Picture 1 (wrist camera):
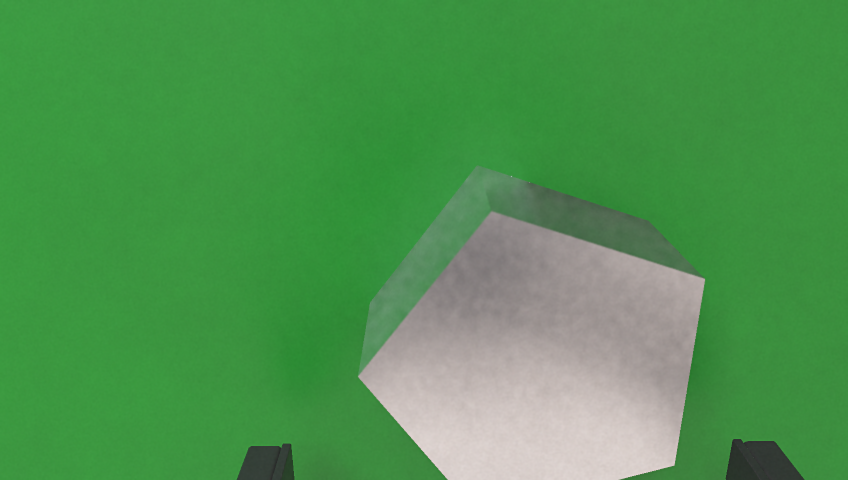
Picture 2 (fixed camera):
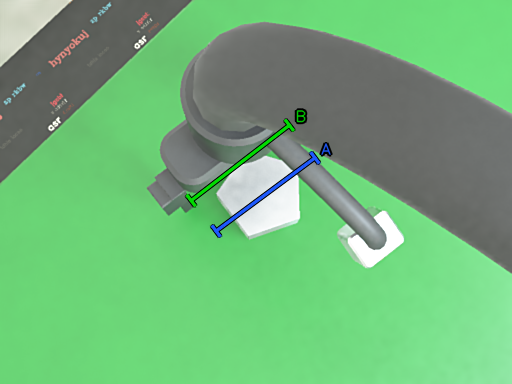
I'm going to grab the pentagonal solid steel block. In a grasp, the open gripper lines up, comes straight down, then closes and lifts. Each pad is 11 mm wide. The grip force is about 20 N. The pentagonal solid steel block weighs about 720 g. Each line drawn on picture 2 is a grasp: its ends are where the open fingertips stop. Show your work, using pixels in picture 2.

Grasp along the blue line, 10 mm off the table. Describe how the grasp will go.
Open fingertips: (216, 231) and (314, 157)
Way in: clear.
The fingers overlap it by 22 mm from their tips.
Width at the pads: 62 mm
Once gripped, the pads press on it head-on.
Weight: about 720 g
Center of mass: (261, 195), 4 mm horizontally from the middle of where it's gripped
The pads can hold that.
Answer: It's held firmly, and lifts cleanly.
